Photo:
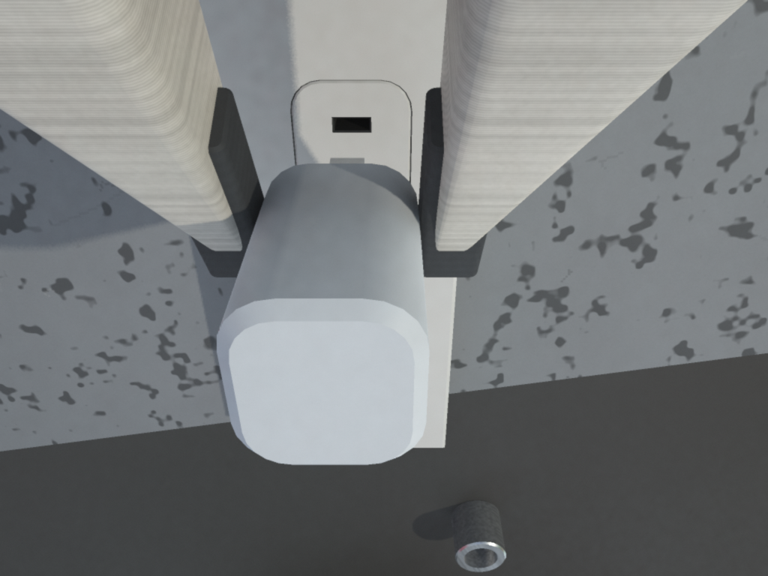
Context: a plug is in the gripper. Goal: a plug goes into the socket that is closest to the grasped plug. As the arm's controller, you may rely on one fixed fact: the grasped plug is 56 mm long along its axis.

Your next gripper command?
It's lined up and straight, so guide it straight in.

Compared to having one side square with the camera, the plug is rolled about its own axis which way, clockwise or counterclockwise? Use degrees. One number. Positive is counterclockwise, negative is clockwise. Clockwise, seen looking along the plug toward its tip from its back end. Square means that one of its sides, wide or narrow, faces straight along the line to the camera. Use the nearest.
8

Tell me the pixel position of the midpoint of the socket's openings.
(352,153)

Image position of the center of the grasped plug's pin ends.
(348,191)

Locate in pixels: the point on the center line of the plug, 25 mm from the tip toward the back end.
(340,261)

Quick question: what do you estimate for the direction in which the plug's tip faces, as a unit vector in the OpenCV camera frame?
[0.00, -0.57, 0.82]

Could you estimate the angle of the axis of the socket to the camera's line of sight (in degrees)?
23

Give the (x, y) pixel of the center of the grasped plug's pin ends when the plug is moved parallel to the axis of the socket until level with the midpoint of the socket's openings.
(353,153)
